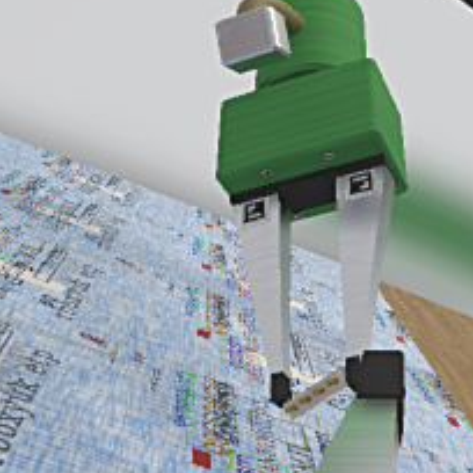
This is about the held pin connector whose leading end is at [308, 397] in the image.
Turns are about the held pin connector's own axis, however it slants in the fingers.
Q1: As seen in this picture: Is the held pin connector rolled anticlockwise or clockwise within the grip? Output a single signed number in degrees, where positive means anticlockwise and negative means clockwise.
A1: 20

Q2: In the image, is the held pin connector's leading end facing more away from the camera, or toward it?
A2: Toward
